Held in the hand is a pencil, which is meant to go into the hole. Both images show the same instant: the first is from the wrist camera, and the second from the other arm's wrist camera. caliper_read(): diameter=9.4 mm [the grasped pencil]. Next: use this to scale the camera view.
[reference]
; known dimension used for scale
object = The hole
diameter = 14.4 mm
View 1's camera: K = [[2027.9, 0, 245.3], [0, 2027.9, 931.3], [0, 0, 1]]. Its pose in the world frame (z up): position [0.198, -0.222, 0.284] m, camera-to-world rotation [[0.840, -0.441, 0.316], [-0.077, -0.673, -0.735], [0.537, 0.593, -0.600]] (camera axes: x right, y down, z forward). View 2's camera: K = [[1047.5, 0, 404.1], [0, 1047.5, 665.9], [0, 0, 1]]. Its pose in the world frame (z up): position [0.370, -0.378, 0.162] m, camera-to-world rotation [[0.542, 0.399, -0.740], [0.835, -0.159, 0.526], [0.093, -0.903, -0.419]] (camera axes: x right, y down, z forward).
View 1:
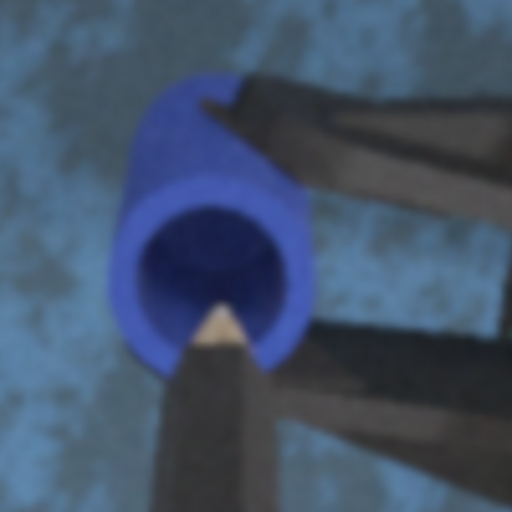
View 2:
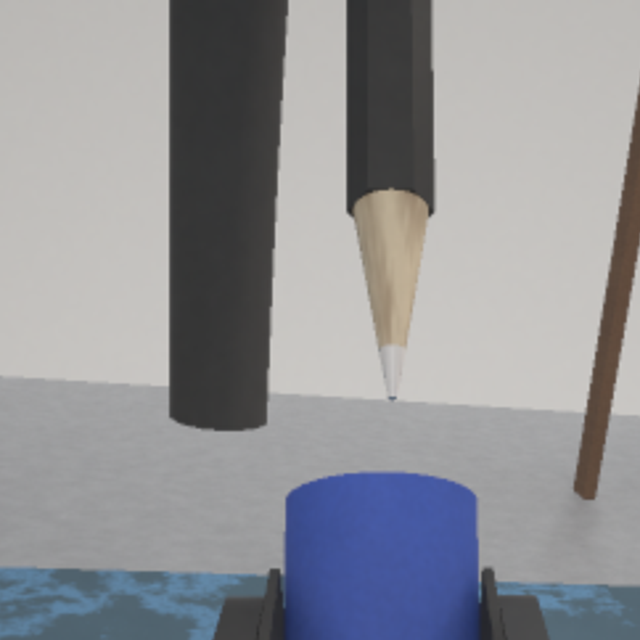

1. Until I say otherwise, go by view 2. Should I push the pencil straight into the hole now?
Yes. It's lined up and straight, so push it straight in.
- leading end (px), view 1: [221, 311]
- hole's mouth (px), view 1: [211, 283]
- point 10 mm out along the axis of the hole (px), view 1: [209, 317]
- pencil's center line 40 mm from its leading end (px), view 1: [215, 482]
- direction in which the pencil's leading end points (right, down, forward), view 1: [0.00, -0.56, 0.83]
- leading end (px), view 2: [392, 398]
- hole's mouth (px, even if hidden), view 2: [381, 503]
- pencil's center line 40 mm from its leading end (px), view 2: [389, 49]
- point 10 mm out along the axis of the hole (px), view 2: [380, 410]
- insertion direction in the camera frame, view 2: [0.01, 0.99, -0.15]
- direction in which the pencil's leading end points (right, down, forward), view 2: [0.01, 0.99, -0.15]
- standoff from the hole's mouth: 11.1 mm
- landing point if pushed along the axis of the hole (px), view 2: [393, 501]
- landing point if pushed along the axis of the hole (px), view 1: [222, 274]
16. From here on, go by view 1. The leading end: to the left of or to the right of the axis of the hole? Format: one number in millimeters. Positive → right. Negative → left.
1.0
